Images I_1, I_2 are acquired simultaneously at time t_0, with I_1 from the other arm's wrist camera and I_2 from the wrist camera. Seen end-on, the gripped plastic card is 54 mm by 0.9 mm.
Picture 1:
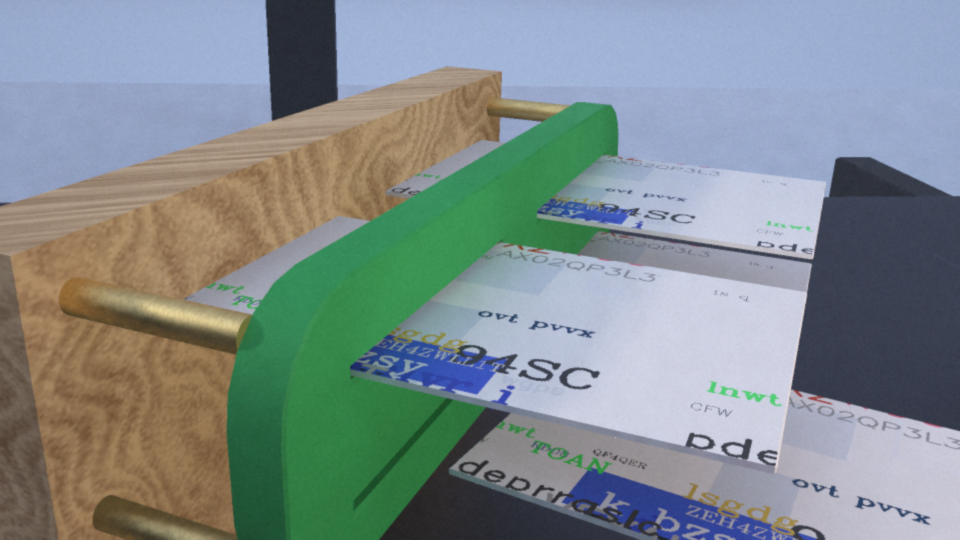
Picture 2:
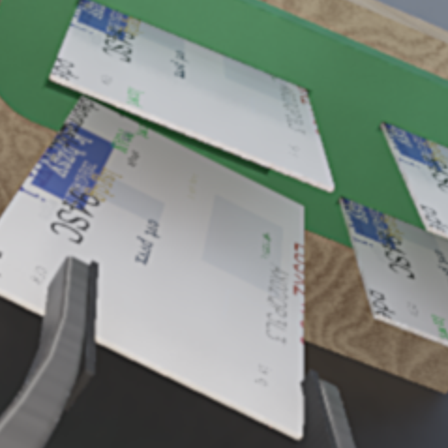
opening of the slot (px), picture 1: (440, 413)
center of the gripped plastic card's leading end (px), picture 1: (531, 396)
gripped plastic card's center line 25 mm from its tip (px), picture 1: (681, 439)
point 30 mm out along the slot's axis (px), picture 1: (622, 456)
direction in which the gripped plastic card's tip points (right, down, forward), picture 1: [-0.88, -0.20, 0.43]
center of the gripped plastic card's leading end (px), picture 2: (193, 153)
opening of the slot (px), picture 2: (159, 129)
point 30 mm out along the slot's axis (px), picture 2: (154, 182)
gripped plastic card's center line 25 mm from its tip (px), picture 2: (180, 196)
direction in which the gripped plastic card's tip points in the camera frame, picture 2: [0.16, -0.44, 0.89]
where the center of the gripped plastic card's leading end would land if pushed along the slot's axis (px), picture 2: (193, 132)
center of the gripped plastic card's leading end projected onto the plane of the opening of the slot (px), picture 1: (459, 380)

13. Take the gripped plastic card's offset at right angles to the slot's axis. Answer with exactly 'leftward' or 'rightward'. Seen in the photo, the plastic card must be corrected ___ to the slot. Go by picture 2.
leftward

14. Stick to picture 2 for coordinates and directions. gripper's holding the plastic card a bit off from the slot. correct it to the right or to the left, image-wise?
to the left

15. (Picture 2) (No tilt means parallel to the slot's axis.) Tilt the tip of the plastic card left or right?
Left

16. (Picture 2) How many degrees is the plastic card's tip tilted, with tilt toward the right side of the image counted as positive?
6°

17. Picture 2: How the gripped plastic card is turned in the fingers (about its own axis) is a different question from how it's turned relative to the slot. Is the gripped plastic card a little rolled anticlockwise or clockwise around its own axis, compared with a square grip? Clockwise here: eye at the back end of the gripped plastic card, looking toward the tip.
anticlockwise

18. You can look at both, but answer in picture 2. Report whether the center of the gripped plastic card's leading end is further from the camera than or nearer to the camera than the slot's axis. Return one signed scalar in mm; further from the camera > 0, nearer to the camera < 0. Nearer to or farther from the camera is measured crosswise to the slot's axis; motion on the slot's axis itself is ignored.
+0.4

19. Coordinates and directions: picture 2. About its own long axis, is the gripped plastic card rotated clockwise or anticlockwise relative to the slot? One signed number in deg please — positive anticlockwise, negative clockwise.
-3

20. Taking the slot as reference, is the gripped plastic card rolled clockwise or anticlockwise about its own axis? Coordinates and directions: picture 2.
clockwise

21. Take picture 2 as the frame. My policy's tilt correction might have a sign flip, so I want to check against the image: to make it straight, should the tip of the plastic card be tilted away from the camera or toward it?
The tip should be tilted toward the camera.

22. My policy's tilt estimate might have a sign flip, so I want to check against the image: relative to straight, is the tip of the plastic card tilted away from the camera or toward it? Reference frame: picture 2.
The tip is tilted away from the camera.

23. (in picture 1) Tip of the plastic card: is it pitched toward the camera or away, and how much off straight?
Away, 5°

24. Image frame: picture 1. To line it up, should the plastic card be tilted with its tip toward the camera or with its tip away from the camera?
Tilt it 5° with its tip toward the camera.
